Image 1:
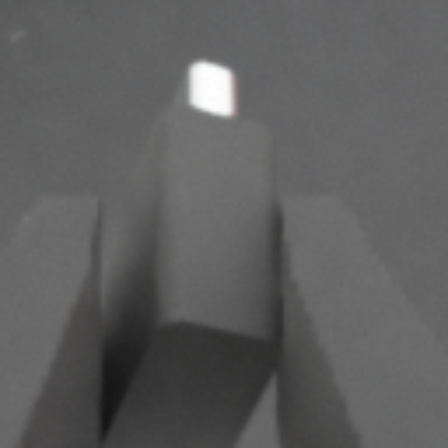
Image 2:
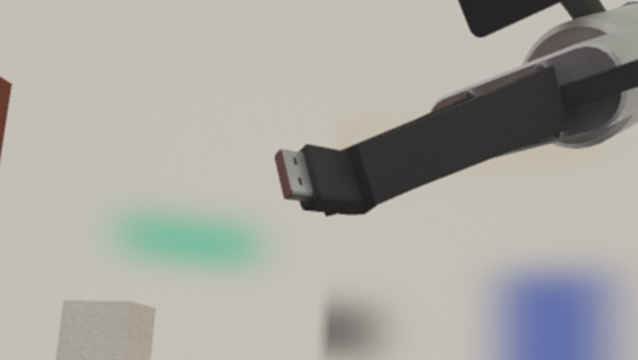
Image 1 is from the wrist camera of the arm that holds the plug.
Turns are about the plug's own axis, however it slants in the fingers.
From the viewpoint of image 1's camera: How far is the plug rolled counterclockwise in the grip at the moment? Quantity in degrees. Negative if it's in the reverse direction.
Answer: -19
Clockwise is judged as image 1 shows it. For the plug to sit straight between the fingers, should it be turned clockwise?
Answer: no
